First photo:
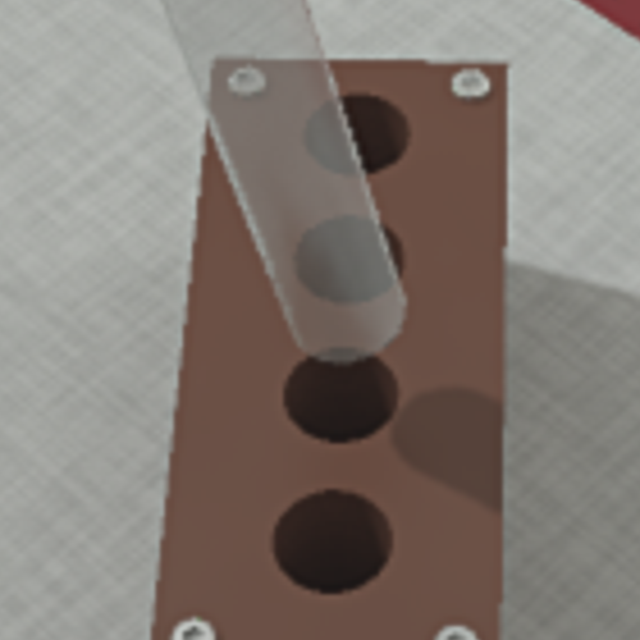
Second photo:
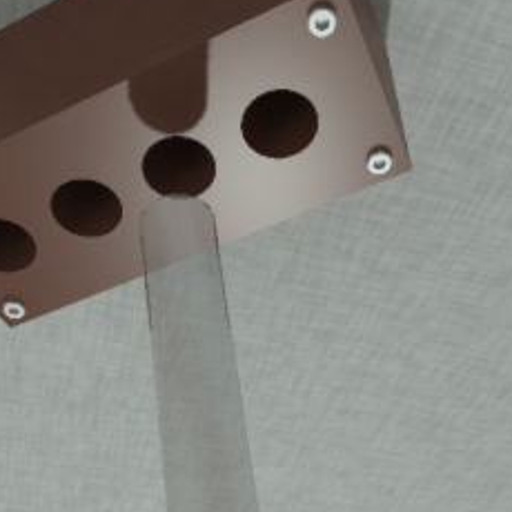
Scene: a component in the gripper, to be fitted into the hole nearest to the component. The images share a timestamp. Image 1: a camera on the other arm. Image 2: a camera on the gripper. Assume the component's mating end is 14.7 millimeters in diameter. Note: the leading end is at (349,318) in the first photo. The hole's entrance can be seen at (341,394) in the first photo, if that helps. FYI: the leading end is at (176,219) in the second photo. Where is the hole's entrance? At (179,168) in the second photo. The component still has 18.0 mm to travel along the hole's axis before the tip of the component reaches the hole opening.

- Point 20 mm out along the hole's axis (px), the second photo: (177,234)
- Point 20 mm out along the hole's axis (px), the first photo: (335,304)

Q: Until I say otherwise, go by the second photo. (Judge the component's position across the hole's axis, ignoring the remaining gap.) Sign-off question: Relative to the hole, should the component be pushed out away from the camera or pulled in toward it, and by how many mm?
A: Out away from the camera, 1.8 mm
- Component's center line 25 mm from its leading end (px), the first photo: (306,199)
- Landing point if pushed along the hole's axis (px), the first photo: (353,398)
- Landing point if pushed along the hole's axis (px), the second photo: (177,161)
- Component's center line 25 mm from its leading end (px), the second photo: (189,325)

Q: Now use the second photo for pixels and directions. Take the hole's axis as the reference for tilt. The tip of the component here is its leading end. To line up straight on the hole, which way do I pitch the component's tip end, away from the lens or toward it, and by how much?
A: Away from the lens, 8°

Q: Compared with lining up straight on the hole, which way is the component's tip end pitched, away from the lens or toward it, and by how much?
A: Toward the lens, 8°
